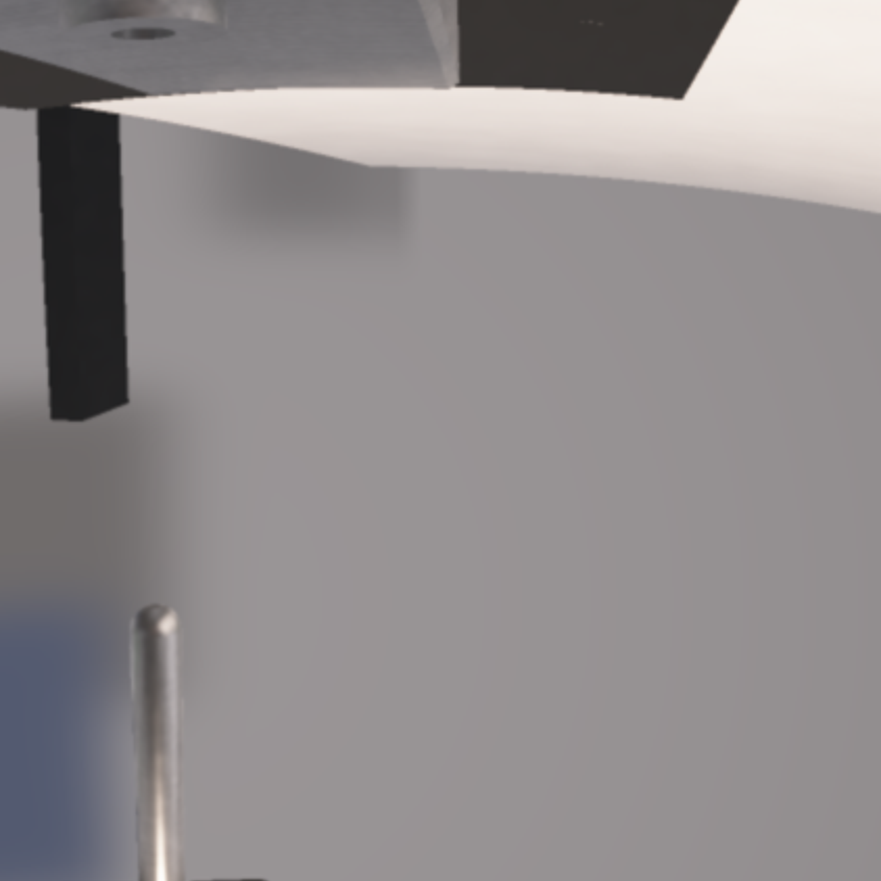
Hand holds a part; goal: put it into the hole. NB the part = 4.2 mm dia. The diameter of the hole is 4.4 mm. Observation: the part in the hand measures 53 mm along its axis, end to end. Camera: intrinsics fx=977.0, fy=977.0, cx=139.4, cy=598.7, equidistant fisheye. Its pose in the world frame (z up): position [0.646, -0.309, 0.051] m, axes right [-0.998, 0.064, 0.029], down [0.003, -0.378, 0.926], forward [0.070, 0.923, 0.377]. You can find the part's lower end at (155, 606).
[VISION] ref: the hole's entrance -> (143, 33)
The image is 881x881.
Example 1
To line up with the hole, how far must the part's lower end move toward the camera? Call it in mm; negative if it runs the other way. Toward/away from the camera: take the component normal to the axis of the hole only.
3.0
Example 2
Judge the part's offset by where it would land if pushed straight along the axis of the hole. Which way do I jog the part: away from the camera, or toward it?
toward
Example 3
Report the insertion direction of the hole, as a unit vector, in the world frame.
[0.00, 0.00, -1.00]
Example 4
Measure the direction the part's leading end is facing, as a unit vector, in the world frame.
[0.00, 0.00, -1.00]
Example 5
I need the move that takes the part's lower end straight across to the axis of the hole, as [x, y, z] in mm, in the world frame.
[-0.5, -2.9, 0.0]
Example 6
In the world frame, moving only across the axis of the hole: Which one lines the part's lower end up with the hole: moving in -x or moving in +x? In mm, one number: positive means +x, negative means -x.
-0.5
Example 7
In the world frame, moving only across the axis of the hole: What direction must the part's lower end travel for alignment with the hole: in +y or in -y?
-y
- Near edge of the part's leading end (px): (155, 610)
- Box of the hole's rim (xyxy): [110, 27, 176, 39]
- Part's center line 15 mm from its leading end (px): (159, 770)
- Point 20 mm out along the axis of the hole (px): (151, 321)
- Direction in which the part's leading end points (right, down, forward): [-0.03, -0.93, -0.38]
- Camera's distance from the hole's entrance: 6.8 cm
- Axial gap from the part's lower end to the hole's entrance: 42.2 mm
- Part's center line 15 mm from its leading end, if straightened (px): (159, 770)
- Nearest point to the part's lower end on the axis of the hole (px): (159, 621)
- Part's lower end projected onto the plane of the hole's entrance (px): (139, 41)
